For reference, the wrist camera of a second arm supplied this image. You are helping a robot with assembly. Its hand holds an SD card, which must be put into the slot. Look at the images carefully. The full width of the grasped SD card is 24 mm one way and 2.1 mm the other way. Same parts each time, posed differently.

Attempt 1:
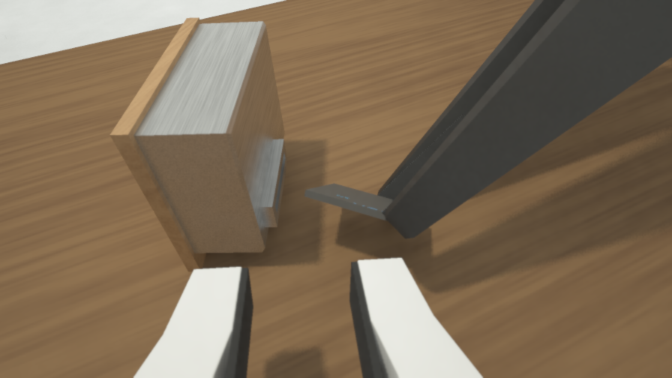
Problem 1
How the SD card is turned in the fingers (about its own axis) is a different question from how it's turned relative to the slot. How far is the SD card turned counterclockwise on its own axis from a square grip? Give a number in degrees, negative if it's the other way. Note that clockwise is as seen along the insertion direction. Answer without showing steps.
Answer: 2.2
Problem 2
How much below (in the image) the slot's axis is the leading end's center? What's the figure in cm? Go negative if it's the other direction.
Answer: 0.30
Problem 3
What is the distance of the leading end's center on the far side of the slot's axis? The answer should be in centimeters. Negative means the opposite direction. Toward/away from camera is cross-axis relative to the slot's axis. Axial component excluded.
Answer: -0.29
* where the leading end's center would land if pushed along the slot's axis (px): (279, 190)
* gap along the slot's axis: 1.32 cm

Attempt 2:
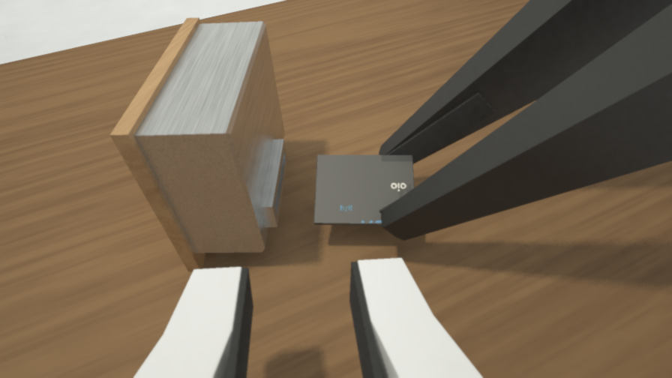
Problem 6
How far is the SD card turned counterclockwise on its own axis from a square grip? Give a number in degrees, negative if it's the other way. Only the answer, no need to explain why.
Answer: 21.7
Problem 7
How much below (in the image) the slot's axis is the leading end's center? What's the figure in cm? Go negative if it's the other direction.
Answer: 0.29
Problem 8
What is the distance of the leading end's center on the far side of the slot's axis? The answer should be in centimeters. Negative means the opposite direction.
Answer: -0.01
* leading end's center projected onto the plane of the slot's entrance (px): (280, 189)
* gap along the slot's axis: 1.16 cm
